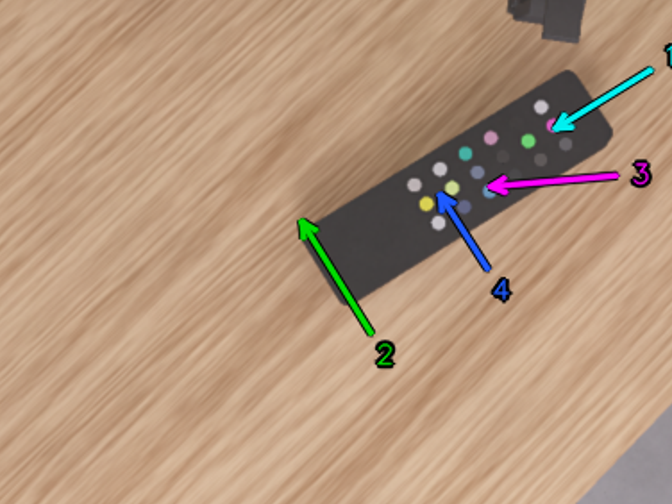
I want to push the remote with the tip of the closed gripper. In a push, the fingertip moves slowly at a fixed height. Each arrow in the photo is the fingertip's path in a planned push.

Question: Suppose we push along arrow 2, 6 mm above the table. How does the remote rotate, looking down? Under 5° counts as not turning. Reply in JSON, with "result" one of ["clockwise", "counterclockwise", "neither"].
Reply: {"result": "clockwise"}
